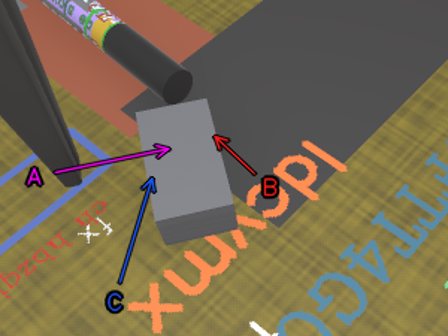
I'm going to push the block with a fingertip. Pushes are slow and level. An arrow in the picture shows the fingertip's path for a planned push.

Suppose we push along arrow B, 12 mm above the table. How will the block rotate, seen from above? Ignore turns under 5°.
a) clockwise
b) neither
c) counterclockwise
c
